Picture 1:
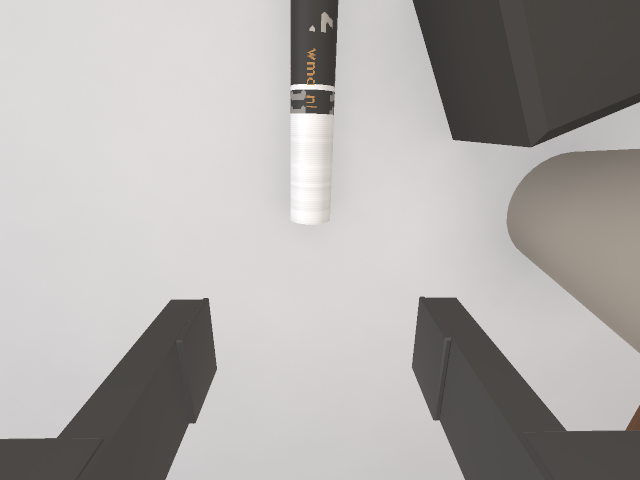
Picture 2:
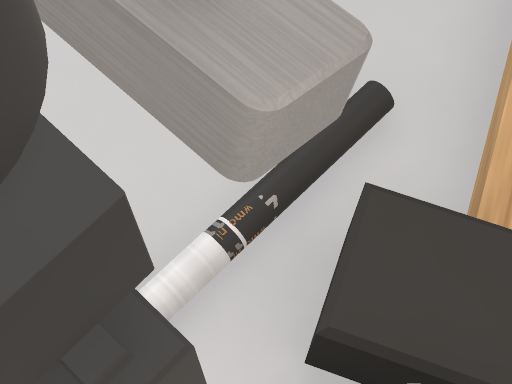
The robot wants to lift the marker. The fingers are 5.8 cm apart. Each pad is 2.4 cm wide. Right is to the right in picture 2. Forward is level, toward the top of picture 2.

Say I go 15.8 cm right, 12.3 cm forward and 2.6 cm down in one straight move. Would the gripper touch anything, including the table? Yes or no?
Yes
